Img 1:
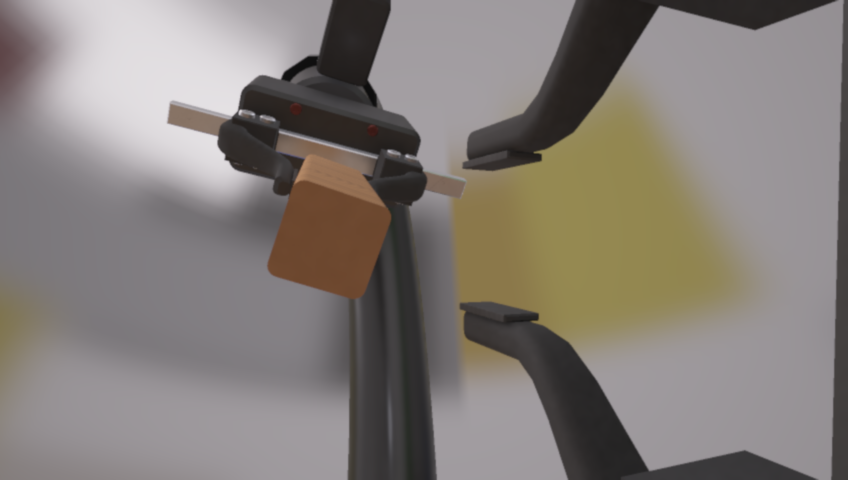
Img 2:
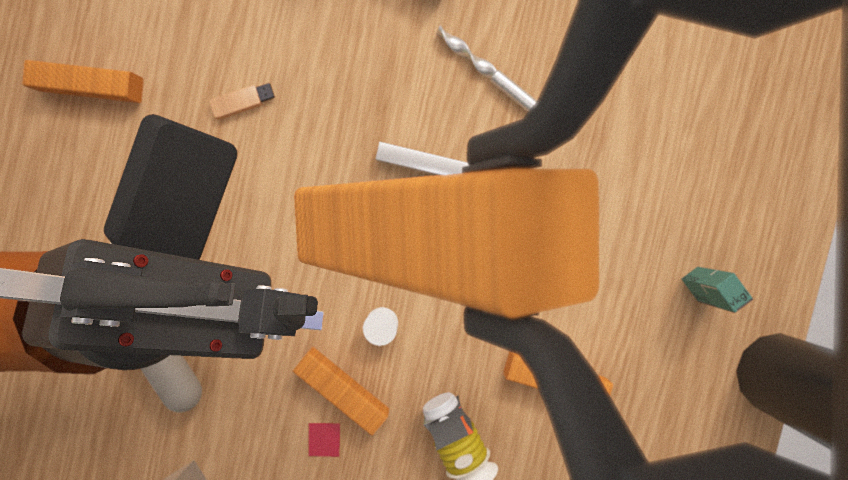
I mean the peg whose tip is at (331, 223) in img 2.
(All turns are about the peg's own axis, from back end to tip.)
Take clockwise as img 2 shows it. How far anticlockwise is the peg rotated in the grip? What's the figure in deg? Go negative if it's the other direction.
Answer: +5
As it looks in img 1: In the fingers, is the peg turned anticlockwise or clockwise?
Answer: clockwise
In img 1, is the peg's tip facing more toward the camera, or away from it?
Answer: toward
